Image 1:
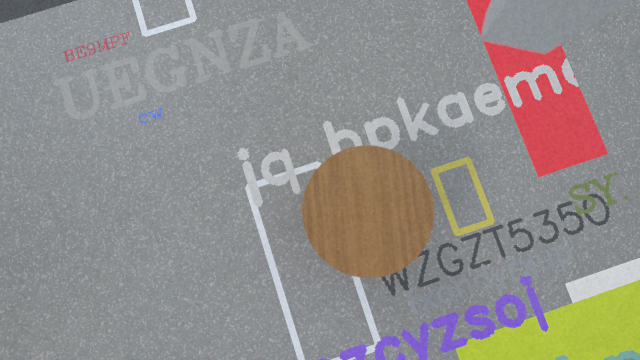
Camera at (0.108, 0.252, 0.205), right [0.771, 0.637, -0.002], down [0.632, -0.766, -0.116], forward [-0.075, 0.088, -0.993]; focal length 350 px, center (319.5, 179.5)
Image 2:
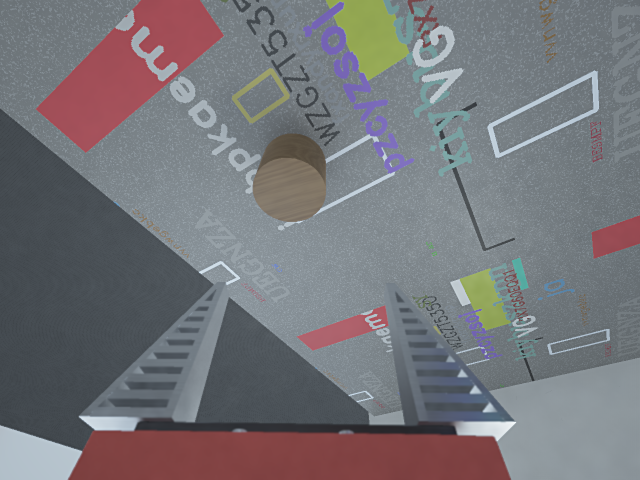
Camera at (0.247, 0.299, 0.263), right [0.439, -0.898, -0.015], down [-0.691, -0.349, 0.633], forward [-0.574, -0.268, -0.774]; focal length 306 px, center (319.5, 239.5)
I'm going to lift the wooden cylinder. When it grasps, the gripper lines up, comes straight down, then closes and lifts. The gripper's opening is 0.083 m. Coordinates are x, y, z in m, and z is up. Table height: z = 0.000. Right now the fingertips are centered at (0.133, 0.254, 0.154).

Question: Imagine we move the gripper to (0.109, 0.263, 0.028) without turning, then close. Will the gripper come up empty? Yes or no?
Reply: No

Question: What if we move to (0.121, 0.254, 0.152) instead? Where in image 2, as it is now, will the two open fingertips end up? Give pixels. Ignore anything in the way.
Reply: (223, 297) and (372, 298)

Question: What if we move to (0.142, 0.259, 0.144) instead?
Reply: (228, 260) and (384, 261)

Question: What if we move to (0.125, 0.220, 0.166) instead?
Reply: (279, 332) and (433, 333)

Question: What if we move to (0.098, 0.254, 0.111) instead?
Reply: (229, 271) and (347, 272)

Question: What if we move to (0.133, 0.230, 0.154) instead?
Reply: (270, 302) and (422, 303)

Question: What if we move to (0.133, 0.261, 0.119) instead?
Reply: (231, 241) and (366, 242)

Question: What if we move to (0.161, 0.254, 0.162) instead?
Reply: (239, 264) and (421, 265)

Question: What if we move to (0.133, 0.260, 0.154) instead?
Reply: (217, 285) and (375, 286)
